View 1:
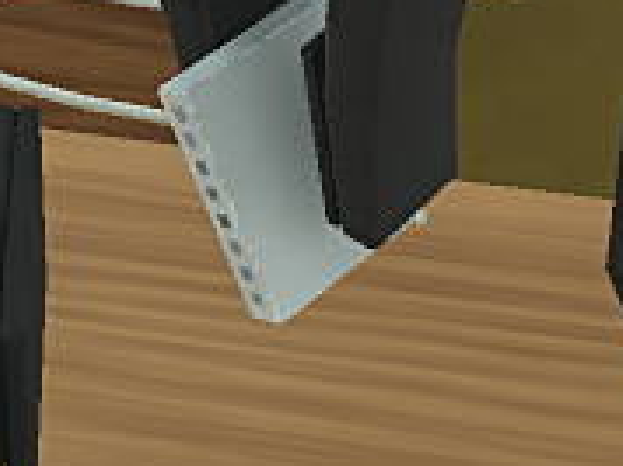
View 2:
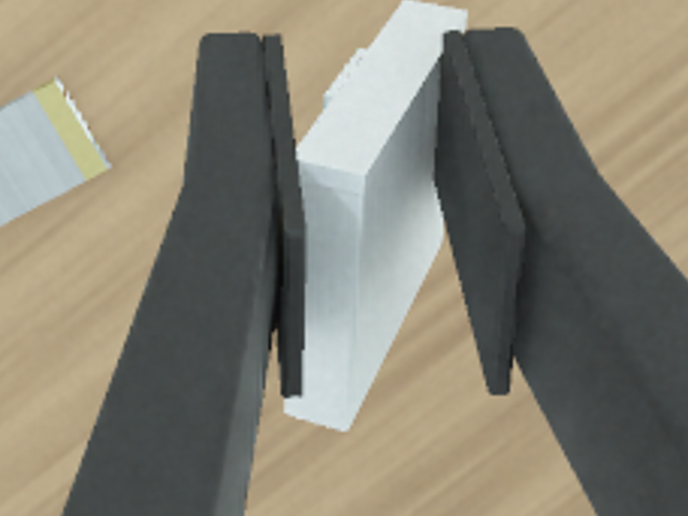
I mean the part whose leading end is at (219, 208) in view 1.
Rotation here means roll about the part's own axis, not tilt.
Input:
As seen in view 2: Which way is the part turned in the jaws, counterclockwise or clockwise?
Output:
Clockwise

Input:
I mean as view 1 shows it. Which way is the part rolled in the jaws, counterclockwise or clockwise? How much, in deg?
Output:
Counterclockwise, 23.9°

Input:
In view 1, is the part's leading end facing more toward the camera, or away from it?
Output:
Toward

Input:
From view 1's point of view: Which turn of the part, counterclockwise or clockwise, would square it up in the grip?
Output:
Clockwise
